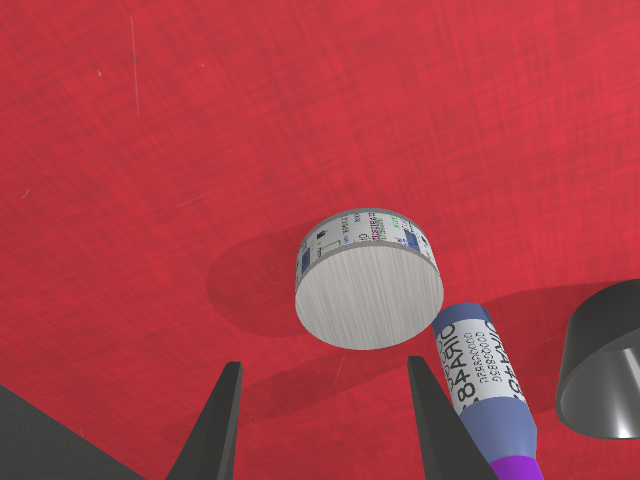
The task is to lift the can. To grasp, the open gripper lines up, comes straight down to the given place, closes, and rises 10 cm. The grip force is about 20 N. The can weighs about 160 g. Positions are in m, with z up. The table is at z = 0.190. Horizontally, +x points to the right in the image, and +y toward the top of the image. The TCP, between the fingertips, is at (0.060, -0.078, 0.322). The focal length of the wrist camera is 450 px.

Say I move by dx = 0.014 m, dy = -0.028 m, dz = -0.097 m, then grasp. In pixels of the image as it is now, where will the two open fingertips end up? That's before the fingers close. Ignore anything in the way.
(298, 237) and (395, 234)

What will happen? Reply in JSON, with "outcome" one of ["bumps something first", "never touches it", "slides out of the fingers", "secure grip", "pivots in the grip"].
{"outcome": "never touches it"}
